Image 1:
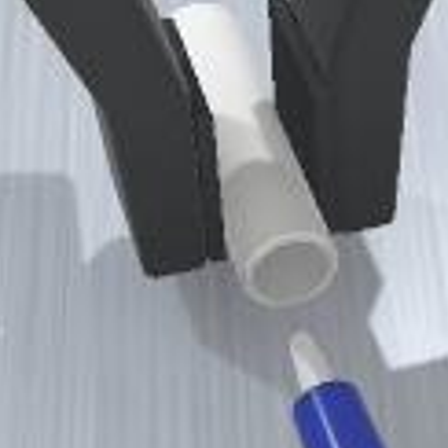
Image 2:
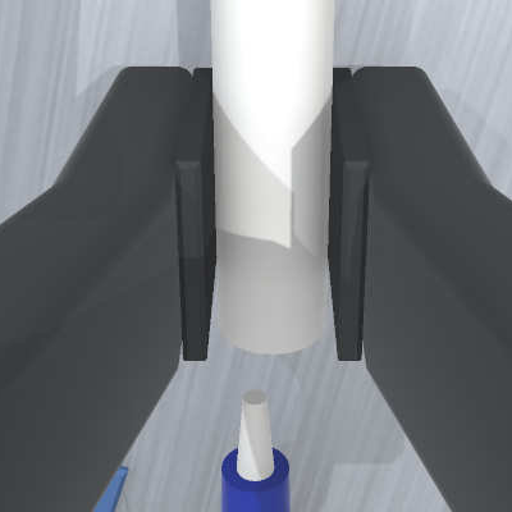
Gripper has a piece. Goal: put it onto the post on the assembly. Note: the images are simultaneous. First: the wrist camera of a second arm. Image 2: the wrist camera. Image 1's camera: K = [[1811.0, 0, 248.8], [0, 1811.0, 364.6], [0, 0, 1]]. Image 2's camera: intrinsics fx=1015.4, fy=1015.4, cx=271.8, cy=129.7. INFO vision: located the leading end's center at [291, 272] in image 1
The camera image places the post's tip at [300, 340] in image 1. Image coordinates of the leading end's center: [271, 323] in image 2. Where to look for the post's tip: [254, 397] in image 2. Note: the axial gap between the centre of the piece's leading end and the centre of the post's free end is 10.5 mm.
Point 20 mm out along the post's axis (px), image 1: [254, 226]
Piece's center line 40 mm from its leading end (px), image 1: [208, 69]
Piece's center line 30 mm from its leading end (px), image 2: [272, 70]
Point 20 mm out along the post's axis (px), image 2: [253, 247]
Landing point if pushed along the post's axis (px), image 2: [271, 400]
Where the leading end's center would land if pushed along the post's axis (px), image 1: [316, 333]
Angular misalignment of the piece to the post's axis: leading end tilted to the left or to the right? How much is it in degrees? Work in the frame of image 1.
0°
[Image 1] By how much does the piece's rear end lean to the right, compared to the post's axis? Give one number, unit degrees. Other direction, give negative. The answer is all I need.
0
